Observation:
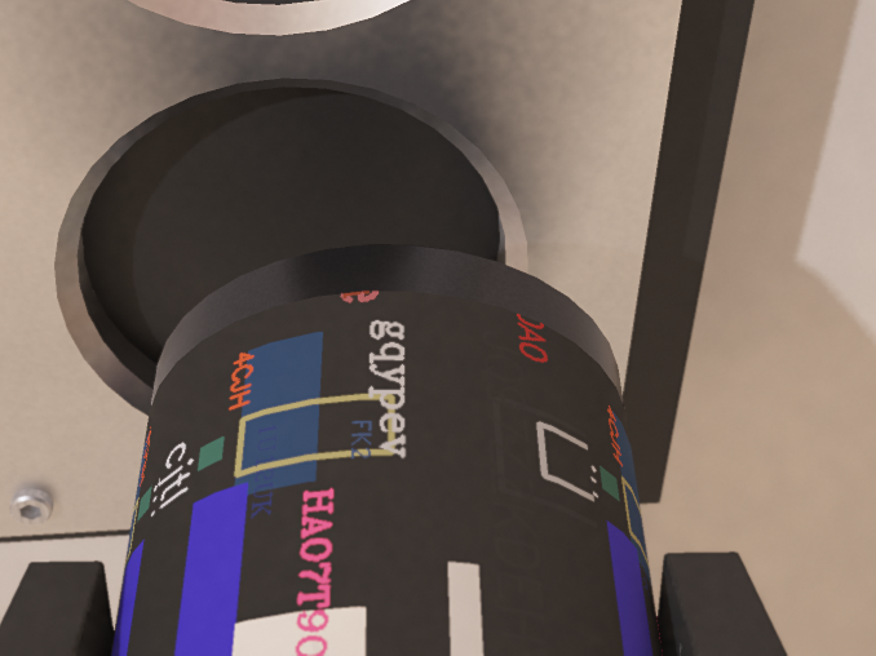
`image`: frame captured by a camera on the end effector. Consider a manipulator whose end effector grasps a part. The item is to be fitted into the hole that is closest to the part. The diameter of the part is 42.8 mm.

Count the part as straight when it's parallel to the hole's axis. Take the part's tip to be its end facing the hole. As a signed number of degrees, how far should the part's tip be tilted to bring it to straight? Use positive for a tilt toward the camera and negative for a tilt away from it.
-10°

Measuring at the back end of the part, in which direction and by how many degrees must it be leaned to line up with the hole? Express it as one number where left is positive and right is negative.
-5°

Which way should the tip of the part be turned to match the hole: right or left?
Left

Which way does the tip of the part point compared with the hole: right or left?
Right

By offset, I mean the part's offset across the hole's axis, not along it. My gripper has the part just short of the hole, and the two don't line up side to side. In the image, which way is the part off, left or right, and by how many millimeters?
Right, 8.4 mm
